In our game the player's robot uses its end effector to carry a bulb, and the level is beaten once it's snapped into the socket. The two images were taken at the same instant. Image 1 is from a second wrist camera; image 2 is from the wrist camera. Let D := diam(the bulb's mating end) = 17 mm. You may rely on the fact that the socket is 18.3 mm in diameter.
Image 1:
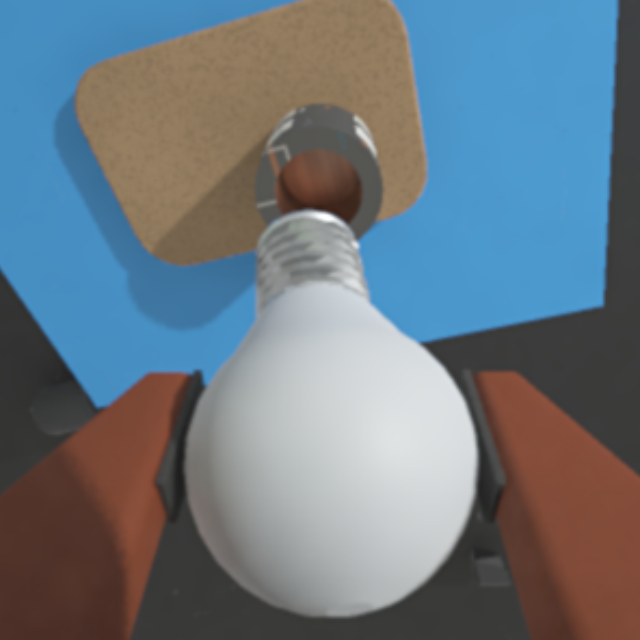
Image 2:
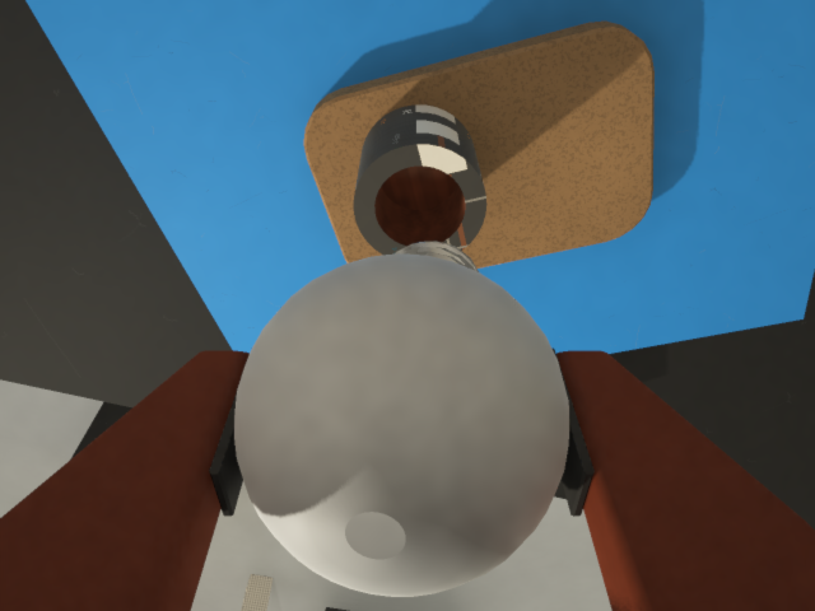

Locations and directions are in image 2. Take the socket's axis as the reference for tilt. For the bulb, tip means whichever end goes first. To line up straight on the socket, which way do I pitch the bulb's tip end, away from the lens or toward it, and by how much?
Toward the lens, 15°

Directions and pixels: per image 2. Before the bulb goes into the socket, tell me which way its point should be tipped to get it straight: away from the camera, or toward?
Toward

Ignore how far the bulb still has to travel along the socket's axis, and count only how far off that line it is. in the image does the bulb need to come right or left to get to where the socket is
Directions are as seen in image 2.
left

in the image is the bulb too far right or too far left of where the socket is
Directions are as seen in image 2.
too far right

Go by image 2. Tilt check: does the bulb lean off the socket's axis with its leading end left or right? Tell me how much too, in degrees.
right, 6 degrees

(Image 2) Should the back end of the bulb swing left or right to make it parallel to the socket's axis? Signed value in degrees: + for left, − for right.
-6
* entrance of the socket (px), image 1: [319, 194]
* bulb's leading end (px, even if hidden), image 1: [306, 250]
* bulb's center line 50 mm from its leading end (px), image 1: [346, 572]
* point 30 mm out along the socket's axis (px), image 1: [313, 258]
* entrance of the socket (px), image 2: [419, 208]
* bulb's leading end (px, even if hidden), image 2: [430, 288]
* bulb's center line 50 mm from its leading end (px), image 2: [382, 504]
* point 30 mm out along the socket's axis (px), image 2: [423, 296]
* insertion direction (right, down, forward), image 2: [0.00, -0.61, 0.80]
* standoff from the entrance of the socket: 27.5 mm
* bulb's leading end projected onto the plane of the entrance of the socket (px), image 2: [426, 209]
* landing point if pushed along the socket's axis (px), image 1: [312, 193]
